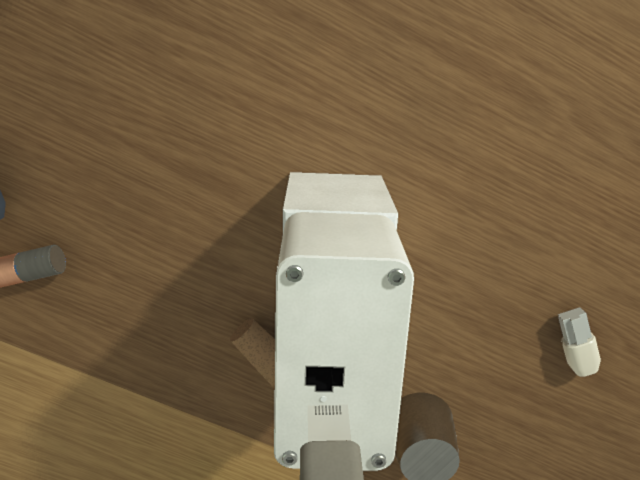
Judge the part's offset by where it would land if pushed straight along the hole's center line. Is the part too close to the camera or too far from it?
Too far
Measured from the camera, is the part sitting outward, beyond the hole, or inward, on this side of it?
Outward
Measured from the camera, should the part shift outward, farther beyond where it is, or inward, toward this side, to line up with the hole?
Inward
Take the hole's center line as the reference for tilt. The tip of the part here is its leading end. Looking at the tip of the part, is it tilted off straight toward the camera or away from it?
Toward
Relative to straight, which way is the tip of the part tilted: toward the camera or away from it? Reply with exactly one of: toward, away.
toward
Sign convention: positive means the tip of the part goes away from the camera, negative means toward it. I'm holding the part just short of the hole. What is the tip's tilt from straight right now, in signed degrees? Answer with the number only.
-8
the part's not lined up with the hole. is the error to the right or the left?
to the right
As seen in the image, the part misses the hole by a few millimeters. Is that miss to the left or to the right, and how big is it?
To the right, 1 mm
